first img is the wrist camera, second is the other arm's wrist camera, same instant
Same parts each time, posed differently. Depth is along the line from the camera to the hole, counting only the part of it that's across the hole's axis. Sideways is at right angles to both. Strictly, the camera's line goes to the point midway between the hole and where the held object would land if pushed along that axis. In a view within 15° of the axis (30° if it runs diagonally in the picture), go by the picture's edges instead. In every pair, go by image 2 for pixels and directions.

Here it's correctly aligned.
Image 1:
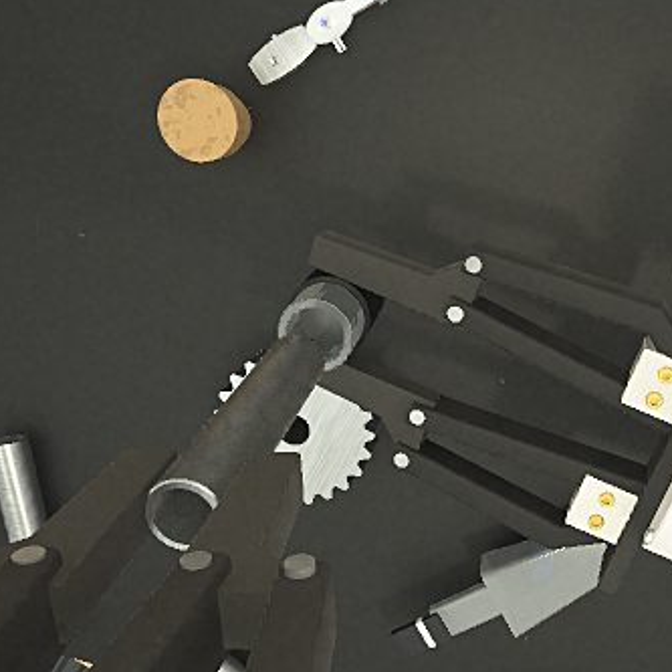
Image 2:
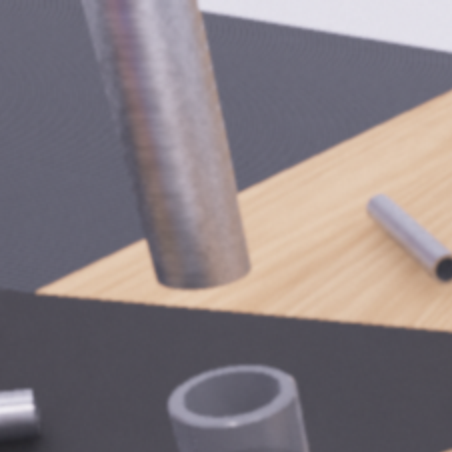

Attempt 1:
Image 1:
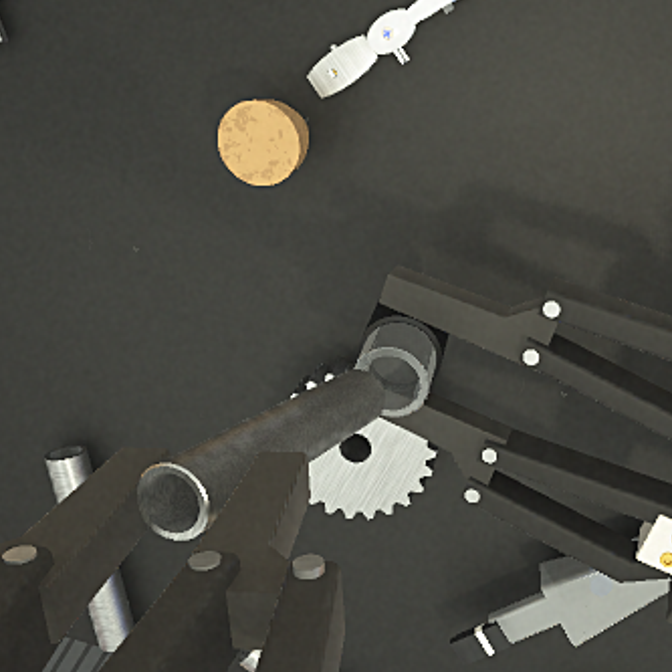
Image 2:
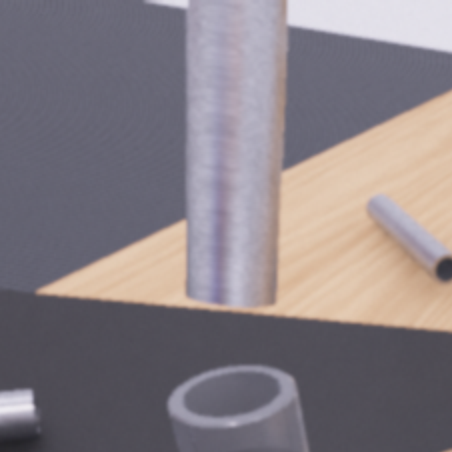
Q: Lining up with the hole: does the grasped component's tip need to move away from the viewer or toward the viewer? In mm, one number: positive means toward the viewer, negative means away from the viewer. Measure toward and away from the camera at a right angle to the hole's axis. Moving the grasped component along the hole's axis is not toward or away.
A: 6
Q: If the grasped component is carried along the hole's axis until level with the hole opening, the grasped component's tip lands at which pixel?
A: (248, 375)
